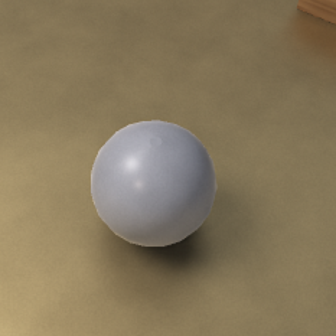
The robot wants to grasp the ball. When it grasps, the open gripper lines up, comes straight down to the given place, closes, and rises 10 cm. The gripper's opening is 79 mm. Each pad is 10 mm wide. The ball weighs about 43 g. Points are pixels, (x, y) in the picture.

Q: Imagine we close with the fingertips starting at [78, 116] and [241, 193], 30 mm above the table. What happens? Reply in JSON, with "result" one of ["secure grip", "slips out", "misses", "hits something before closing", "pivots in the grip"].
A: {"result": "secure grip"}
